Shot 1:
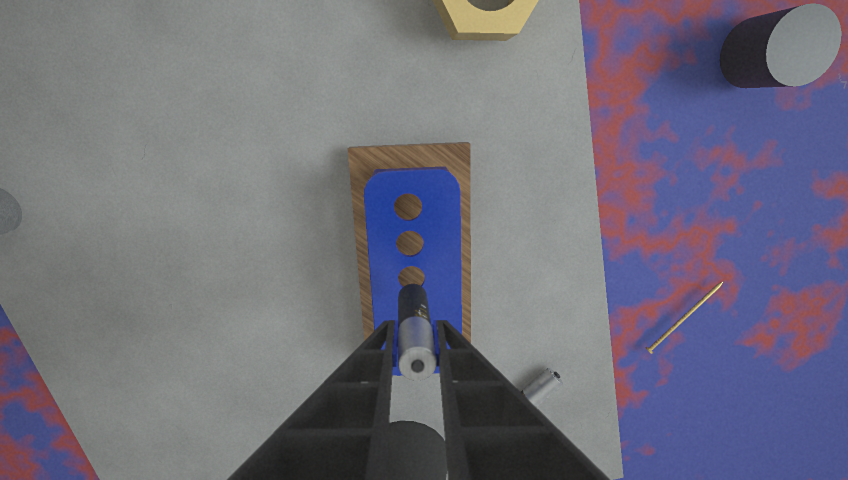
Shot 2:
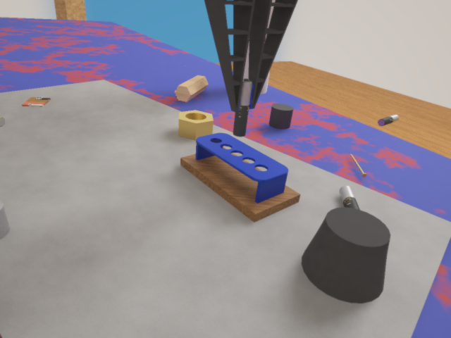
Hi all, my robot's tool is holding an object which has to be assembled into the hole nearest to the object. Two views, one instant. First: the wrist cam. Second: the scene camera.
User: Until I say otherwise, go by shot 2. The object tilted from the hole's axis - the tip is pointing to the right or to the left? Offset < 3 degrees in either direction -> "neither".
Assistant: neither

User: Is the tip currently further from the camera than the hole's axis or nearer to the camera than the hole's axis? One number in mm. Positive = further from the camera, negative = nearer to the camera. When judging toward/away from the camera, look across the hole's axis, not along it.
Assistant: 0.0
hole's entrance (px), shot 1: [411, 278]
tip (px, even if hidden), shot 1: [412, 296]
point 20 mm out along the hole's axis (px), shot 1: [412, 300]
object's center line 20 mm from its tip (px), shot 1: [414, 322]
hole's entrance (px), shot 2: [236, 153]
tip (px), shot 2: [239, 134]
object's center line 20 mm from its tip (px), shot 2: [241, 111]
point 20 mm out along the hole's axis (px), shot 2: [239, 131]
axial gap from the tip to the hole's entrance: 16.9 mm
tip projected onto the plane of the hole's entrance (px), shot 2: [236, 153]
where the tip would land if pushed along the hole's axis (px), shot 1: [411, 278]

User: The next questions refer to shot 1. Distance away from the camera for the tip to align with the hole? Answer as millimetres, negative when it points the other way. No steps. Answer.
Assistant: 0.0

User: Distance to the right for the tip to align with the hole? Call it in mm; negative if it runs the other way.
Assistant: 0.0
